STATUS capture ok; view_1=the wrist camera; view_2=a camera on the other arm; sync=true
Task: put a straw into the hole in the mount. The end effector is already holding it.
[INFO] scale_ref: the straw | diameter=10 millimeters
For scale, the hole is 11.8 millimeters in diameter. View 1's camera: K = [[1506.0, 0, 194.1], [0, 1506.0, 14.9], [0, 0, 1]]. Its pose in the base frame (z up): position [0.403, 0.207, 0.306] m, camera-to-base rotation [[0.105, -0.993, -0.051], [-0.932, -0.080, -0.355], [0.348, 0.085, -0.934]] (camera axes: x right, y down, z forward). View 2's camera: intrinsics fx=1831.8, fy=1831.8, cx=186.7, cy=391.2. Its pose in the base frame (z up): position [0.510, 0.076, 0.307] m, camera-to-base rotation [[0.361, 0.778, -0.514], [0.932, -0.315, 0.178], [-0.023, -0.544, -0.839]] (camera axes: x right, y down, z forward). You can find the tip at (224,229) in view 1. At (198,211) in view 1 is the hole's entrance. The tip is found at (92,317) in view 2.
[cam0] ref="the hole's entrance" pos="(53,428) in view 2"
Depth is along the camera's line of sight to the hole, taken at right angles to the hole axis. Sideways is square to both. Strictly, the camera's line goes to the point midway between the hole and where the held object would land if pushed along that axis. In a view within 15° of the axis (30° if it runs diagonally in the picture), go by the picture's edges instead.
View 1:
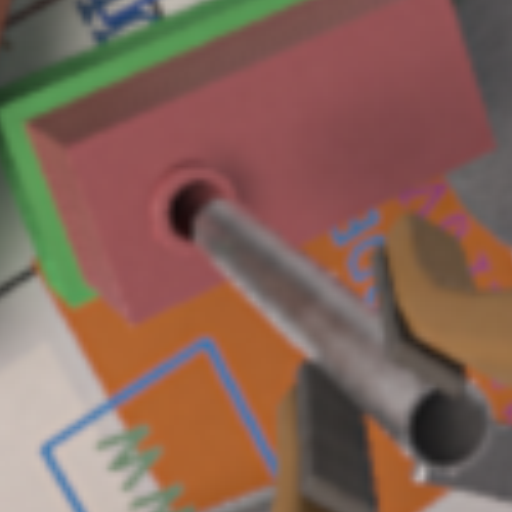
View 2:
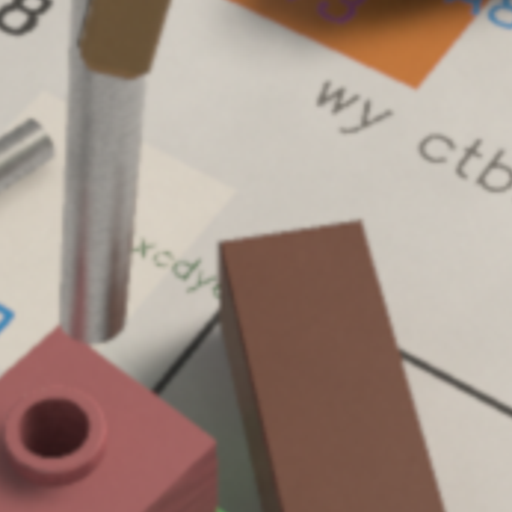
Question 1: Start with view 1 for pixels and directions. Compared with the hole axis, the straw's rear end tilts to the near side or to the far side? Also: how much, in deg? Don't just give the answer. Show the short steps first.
Tip at (224,229)
50 mm back along its center line: (325,318)
If it were straight, that would be at (367,314)
The difference has a component of 33.6 px to the near side
At about 6.86 px/mm, that's 33.6 / 6.86 = 4.9 mm
Its rear end leans asin(4.9 / 50) = 6° that way, so its tip points to the far side
Answer: near side, 6°
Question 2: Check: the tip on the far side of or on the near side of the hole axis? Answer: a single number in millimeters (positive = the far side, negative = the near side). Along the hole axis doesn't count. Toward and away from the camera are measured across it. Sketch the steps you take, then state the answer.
View 1: tip at (224,229), hole at (198,211)
View 2: tip at (92,317), hole at (53,428)
Let g be the gap along the axis, d the offset away from view 1's camera, and s the offset downward in view 1
s ≈ 0.4 mm
In view 1 it looks 5.0 mm out along the axis: 0.41 g + 0.91 d = 5.0
In view 2 it looks 15.2 mm out along the axis: 0.53 g + 0.22 d + 0.82 s = 15.2
Solving: g = 31.7 mm, d = -8.8 mm
Answer: -8.8
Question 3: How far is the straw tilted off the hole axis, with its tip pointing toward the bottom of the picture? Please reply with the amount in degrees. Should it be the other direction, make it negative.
-4
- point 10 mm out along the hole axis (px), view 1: (218,223)
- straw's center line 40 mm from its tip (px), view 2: (104,126)
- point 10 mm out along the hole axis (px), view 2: (48,394)
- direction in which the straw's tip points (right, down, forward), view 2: [-0.08, 0.59, 0.81]
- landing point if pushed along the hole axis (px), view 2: (105,429)
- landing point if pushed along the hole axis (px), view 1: (160,191)
